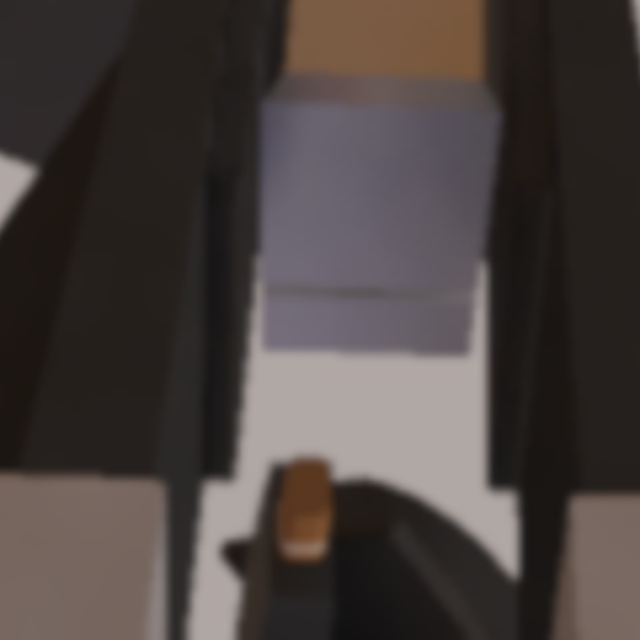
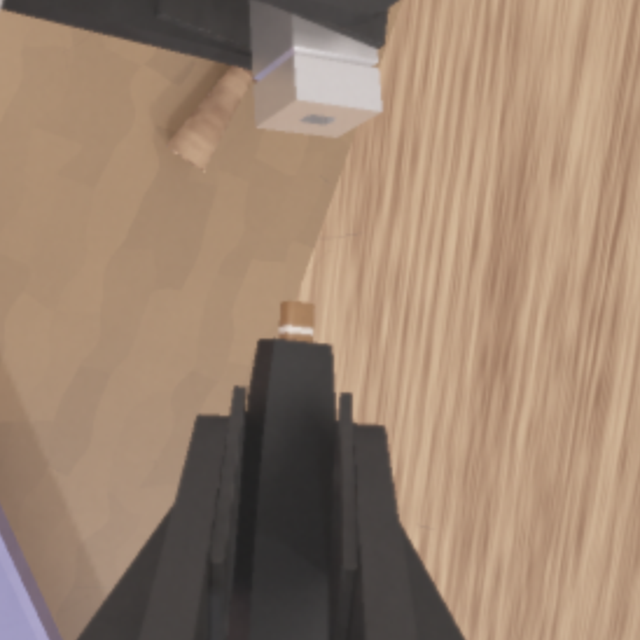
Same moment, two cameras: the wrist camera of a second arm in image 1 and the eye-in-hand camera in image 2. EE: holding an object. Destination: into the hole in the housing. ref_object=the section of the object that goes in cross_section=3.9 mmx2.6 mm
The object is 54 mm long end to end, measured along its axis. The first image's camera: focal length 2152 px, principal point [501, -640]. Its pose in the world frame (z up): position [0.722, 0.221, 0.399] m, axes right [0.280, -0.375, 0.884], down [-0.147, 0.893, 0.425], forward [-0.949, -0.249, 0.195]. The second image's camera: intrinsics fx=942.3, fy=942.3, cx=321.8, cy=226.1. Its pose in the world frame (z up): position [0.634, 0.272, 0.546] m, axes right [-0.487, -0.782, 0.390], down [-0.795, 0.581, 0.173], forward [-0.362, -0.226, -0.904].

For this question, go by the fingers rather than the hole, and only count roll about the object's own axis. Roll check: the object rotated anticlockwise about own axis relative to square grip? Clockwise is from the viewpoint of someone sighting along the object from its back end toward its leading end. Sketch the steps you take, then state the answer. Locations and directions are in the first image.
Across its leading end, its midline runs from [286, 485] to [330, 486]
Square in the fingers, that would run from [290, 474] to [327, 497]
So it's rolled about 32° clockwise
Answer: No
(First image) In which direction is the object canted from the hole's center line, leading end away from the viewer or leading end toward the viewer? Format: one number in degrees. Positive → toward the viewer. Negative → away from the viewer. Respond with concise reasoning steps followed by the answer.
Leading end at [308, 486]
10 mm back along its center line: [293, 572]
If it were straight, that would be at [306, 557]
The difference has a component of 15.8 px toward the viewer
At about 16.97 px/mm, that's 15.8 / 16.97 = 0.9 mm
Its back end leans asin(0.9 / 10) = 5° that way, so its leading end points away from the viewer
Answer: -5
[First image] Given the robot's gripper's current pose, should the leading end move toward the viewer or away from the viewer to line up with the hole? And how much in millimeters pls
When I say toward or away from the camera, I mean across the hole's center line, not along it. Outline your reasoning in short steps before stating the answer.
The first image: leading end at [308, 486], hole at [371, 243]
The second image: leading end at [297, 302], hole at [318, 119]
Let g be the gap along the axis, d the offset away from the first image's camera, and s the offset to the right in the first image
s ≈ -2.9 mm
In the first image it looks 13.6 mm out along the axis: 0.48 g - 0.88 d - 0.02 s = 13.6
In the second image it looks 22.0 mm out along the axis: 0.95 g + 0.17 d - 0.28 s = 22.0
Solving: g = 22.8 mm, d = -2.9 mm
Answer: Away, 2.9 mm
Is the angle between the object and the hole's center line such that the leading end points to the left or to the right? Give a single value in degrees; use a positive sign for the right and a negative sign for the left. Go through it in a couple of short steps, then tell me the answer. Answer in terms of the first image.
Leading end at [308, 486]
10 mm back along its center line: [293, 572]
If it were straight, that would be at [306, 557]
The difference has a component of 11.4 px to the left
At about 15.98 px/mm, that's 11.4 / 15.98 = 0.7 mm
Its back end leans asin(0.7 / 10) = 4° that way, so its leading end points to the right
Answer: 4
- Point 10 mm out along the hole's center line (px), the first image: [365, 334]
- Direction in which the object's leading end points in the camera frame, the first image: [0.14, -0.83, -0.54]
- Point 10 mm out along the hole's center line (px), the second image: [323, 196]
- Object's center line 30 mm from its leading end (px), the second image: [282, 561]
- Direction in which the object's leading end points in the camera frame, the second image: [0.05, -0.98, 0.20]
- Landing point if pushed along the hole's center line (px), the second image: [287, 124]
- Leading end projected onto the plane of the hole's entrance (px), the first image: [315, 292]
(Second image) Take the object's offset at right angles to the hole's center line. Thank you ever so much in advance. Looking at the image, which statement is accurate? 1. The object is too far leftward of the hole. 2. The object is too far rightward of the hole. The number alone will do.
1
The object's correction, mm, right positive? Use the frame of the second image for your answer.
3.9 mm
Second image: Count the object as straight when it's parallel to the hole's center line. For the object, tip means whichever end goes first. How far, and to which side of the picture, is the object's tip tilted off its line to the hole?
7° to the right
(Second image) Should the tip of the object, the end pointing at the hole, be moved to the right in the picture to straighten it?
No
